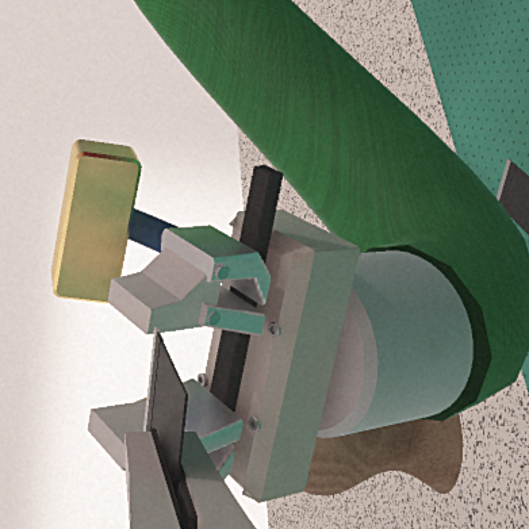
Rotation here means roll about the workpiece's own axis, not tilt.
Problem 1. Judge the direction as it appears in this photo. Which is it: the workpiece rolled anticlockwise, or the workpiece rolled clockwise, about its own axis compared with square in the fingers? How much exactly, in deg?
6.1° clockwise
